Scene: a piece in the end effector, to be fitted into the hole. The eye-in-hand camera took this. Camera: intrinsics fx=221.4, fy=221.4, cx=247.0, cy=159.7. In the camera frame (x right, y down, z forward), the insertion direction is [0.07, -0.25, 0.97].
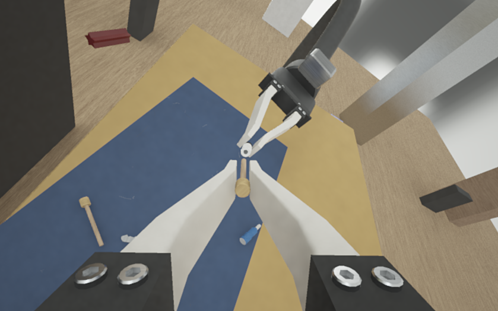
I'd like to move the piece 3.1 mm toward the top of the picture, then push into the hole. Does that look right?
No. Tilt the piece's rear end 4.0° left and 3.1° toward the top of the picture, pivoting on its leading end. Then make that move, and push it straight in.

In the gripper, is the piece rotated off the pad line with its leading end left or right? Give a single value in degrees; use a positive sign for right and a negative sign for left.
0.4
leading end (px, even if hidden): [243, 160]
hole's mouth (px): [245, 152]
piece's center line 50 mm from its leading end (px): [242, 184]
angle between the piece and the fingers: 4.1°

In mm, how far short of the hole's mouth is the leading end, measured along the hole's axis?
Hard to tell from nearly end-on: about 6 to 27 mm. A side view would settle it.
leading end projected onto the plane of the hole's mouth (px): [245, 155]
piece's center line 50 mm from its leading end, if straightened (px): [237, 180]
